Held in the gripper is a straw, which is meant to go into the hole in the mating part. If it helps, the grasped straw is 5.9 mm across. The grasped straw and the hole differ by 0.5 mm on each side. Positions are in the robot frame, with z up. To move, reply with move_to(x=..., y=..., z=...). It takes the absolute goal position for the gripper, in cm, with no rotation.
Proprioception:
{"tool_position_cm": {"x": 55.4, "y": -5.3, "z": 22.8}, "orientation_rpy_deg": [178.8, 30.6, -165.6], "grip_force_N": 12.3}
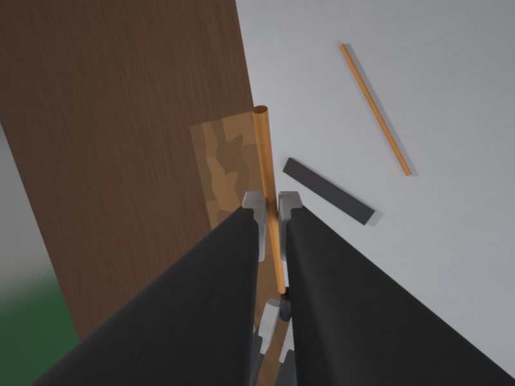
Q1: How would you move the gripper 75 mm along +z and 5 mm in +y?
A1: move_to(x=55.4, y=-4.8, z=30.3)
